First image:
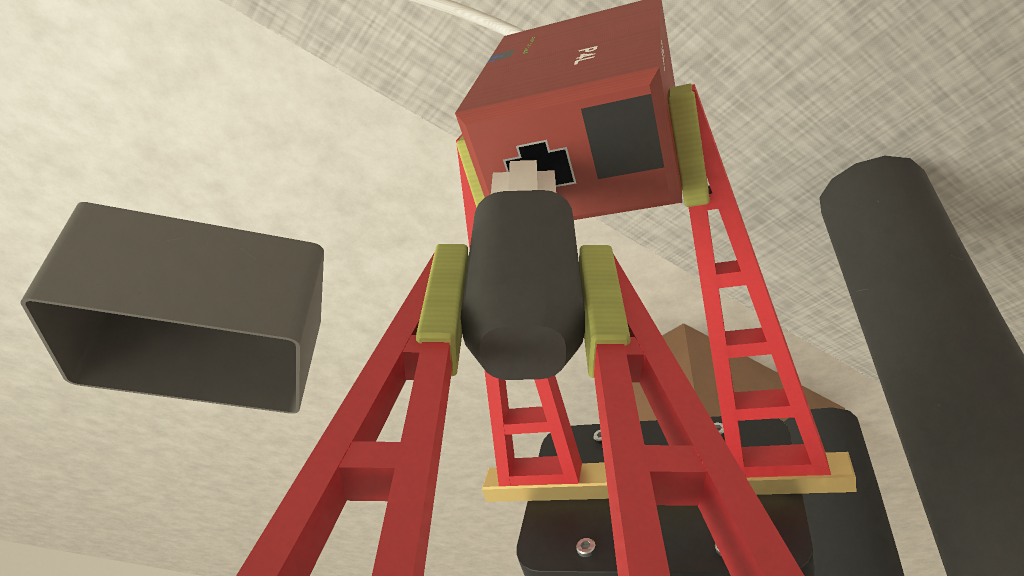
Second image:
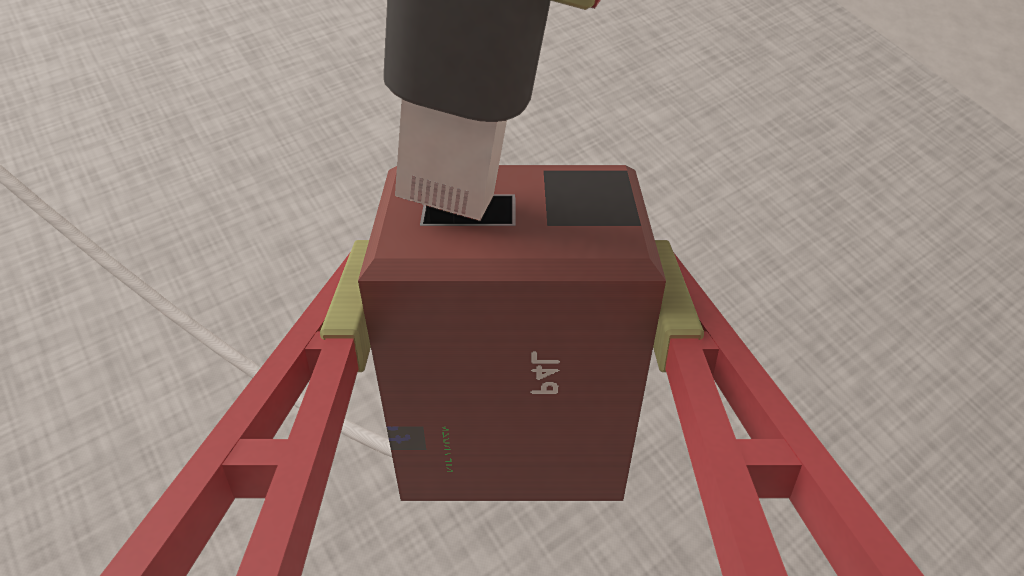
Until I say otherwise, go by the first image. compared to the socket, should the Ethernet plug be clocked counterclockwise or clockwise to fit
counterclockwise

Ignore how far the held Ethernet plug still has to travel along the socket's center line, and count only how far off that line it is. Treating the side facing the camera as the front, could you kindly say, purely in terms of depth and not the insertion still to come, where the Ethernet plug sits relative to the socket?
Behind it

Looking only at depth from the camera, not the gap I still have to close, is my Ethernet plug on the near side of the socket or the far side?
It's on the far side.

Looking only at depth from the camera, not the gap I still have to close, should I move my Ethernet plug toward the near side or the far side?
Toward the near side.

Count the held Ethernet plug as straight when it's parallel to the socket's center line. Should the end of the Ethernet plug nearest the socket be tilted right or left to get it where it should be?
right

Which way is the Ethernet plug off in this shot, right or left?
It's off to the left.

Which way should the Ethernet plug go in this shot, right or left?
It should go right.

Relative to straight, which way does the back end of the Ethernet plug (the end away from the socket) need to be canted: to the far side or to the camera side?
Far side

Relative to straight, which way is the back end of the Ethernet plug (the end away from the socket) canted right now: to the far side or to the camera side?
Camera side

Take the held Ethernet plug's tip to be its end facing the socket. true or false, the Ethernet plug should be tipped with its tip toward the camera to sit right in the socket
true
